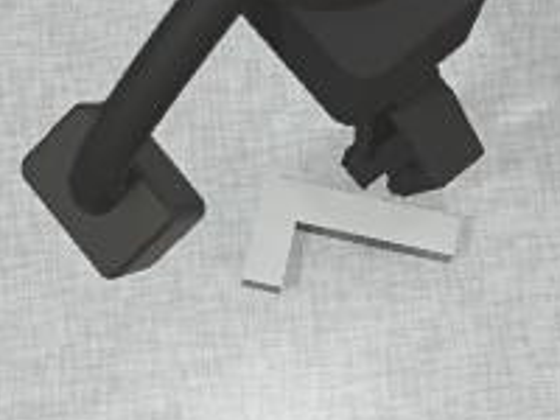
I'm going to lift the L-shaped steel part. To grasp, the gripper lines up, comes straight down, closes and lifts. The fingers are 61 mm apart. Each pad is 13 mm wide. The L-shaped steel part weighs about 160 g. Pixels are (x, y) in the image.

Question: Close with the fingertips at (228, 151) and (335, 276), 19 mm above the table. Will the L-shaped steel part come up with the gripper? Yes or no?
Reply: No
